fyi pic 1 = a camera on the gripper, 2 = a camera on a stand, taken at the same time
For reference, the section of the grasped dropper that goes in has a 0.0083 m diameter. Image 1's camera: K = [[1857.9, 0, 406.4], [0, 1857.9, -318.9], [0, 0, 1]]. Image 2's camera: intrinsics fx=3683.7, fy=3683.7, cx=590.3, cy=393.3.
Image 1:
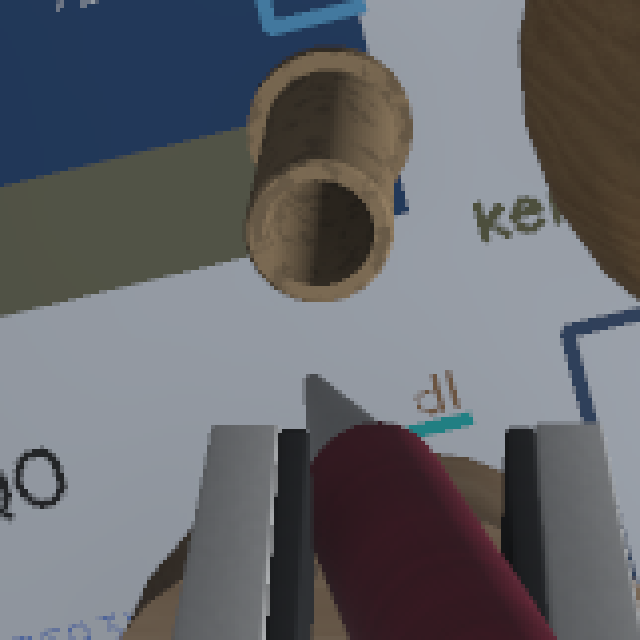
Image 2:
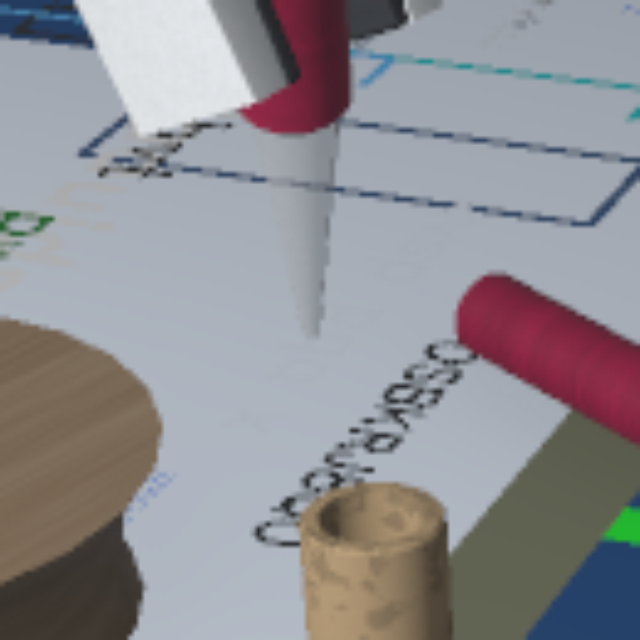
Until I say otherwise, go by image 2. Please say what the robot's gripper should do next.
Swing the grasped dropper's back end 15° away from the viewer, pivoting on its tip. Move the grasped dropper 5 mm to the right and 4 mm toward the viewer. Then guide it straight in.
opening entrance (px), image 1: [318, 233]
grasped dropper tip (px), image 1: [312, 382]
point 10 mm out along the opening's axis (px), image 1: [313, 277]
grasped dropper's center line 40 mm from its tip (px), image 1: [407, 562]
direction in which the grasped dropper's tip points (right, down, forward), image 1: [-0.20, 0.08, 0.98]
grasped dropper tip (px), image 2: [311, 332]
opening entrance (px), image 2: [372, 515]
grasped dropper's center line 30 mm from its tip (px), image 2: [292, 80]
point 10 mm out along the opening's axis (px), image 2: [366, 423]
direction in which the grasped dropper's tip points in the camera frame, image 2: [0.00, 0.73, 0.68]
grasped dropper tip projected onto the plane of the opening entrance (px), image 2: [323, 500]
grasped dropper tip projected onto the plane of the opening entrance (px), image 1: [322, 292]
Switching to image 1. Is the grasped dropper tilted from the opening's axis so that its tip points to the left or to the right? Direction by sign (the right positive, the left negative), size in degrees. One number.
-10
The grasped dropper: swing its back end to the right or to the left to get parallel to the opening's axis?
left
